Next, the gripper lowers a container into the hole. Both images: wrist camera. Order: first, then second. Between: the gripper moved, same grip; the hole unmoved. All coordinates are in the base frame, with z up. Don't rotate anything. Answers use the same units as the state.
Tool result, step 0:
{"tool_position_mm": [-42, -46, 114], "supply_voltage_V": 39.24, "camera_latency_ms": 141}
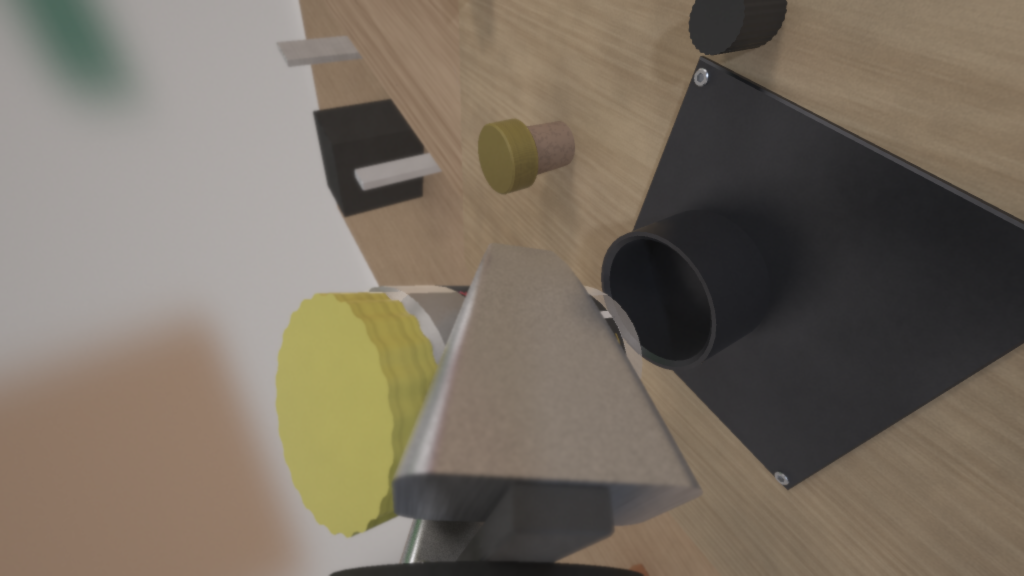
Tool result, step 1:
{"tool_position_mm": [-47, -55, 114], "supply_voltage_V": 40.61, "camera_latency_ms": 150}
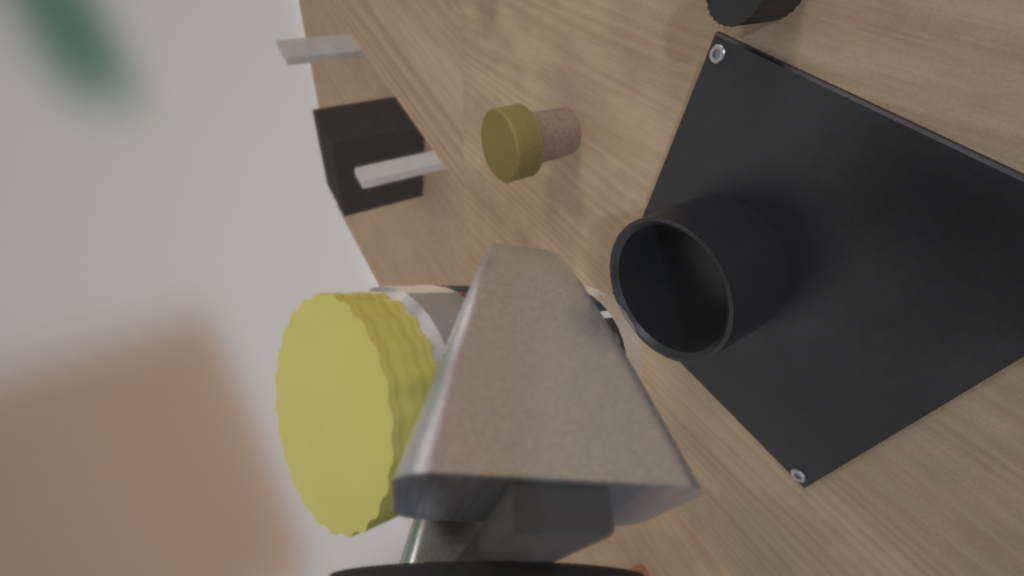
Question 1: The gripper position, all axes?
[-47, -55, 114]
